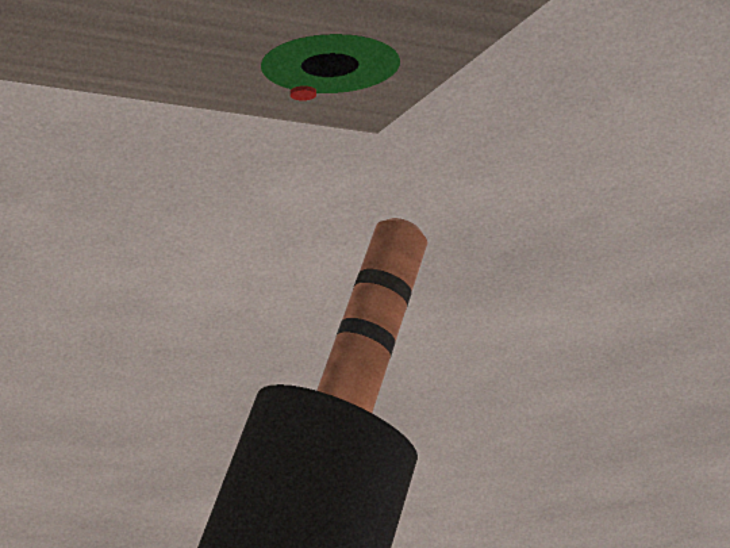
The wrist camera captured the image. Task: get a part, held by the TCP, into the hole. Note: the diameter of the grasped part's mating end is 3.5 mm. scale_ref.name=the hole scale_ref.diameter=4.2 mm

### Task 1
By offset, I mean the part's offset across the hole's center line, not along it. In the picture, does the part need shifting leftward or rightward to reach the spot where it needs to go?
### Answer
It needs shifting leftward.

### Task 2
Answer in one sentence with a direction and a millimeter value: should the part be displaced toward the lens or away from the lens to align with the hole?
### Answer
It should be displaced 1.9 mm away from the lens.

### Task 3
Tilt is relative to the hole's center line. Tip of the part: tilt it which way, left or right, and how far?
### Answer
20° to the left

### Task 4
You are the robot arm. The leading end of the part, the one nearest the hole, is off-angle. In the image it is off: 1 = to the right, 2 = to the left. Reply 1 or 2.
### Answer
1

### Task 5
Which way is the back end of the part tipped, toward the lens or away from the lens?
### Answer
Toward the lens

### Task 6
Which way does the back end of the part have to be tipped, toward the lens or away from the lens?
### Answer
Away from the lens
